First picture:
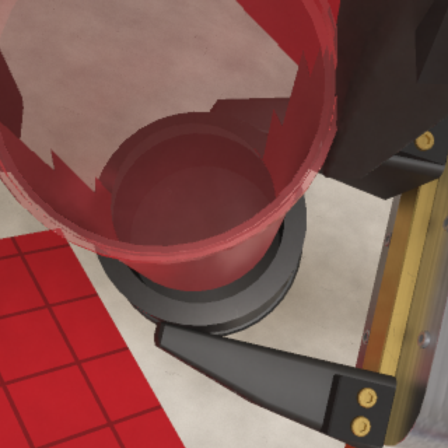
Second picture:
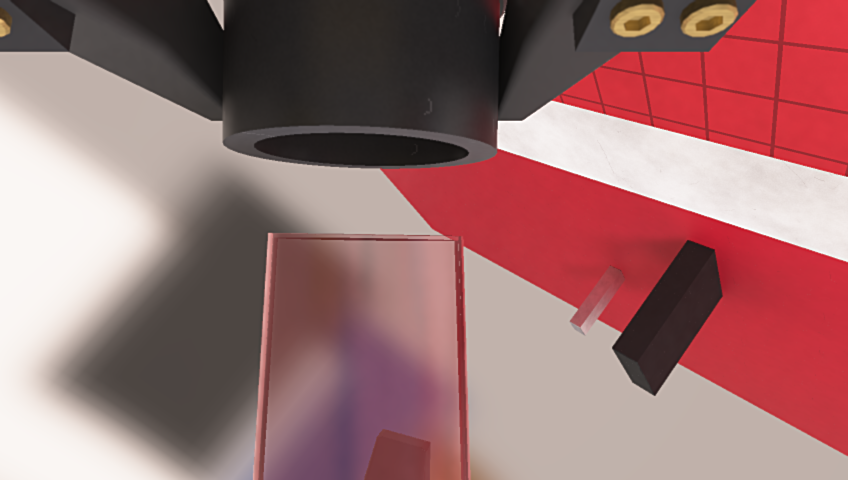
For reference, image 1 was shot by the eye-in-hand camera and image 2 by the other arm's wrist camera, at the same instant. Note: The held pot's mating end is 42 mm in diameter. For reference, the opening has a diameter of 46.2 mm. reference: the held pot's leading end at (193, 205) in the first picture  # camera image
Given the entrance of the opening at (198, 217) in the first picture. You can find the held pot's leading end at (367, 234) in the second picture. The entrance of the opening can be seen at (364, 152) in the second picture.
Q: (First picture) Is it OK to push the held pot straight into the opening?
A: Yes. It's lined up and straight, so slide it straight in.
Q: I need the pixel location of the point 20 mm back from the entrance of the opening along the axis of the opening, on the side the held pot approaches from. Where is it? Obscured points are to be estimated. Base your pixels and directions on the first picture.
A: (193, 198)
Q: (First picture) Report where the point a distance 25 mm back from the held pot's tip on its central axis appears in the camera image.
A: (185, 176)
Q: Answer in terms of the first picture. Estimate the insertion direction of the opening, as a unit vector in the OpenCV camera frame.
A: [0.00, 0.06, 1.00]
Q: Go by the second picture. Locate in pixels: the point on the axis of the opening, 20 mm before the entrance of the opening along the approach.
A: (362, 243)
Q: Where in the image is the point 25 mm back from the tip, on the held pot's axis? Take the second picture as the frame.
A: (365, 347)
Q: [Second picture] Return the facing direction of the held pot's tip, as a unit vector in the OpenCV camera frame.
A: [0.02, -1.00, -0.01]
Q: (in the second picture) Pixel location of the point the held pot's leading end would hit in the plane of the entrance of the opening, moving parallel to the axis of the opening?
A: (368, 152)
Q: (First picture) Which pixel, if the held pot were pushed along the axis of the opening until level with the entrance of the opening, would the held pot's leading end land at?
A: (198, 221)
